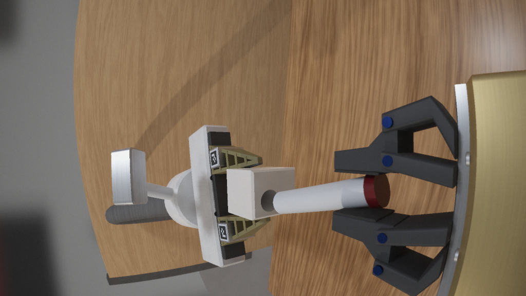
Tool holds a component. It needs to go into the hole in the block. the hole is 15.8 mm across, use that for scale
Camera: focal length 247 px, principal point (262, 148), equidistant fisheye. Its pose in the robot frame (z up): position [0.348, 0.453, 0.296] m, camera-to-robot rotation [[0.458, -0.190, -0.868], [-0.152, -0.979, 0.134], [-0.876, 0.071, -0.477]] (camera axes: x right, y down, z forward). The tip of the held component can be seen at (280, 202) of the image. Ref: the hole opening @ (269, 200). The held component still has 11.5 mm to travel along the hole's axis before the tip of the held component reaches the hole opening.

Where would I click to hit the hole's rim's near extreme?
(261, 199)
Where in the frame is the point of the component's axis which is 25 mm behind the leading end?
(308, 199)
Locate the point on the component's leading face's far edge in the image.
(288, 204)
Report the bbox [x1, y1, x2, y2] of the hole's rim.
[260, 189, 278, 211]
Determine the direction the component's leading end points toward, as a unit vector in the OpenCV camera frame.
[-0.60, 0.24, 0.77]
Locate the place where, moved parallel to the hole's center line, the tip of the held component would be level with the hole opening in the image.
(270, 200)
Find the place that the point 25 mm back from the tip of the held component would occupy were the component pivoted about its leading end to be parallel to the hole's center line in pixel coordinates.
(308, 207)
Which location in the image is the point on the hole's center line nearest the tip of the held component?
(280, 202)
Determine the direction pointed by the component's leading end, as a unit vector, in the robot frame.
[-0.98, -0.04, 0.17]
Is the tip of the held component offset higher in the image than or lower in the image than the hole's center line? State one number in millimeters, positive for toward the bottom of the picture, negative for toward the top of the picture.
0.0
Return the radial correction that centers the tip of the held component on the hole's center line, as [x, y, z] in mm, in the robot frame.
[0.0, 0.0, 0.1]
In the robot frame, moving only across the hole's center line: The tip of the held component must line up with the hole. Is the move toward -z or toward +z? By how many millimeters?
0.1 mm +z
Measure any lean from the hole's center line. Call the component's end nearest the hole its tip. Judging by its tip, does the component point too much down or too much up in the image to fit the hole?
down
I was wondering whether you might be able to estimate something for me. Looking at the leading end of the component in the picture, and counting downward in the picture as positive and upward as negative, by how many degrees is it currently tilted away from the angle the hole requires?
+11°
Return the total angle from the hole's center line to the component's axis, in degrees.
11
